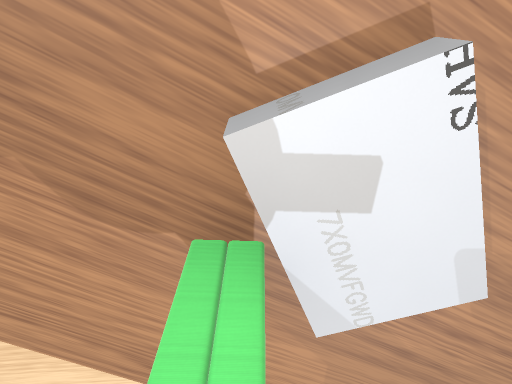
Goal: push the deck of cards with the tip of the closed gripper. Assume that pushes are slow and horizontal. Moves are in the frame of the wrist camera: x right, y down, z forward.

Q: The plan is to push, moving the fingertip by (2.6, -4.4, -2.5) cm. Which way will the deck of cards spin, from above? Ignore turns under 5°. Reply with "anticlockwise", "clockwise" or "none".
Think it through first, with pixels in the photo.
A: The push goes from (228, 264) to (310, 132).
In the photo, it goes mostly up.
The center of mass is at (365, 213). Projected to the push's height, it's at (369, 220).
The push's line passes left of the center of mass.
Pushing up, left of the center of mass, turns it clockwise.
Answer: clockwise
